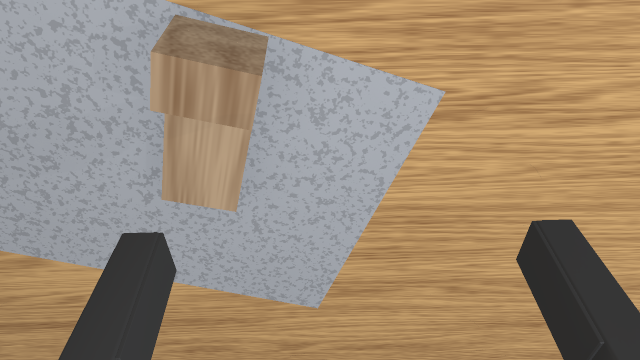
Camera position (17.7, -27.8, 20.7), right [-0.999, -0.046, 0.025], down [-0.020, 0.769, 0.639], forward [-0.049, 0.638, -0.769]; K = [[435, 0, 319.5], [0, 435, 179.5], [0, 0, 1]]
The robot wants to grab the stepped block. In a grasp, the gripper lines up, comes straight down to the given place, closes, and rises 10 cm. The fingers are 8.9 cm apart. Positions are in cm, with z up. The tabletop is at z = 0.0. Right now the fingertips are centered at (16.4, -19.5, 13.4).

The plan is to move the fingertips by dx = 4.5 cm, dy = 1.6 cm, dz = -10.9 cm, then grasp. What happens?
It's held firmly, and lifts cleanly.
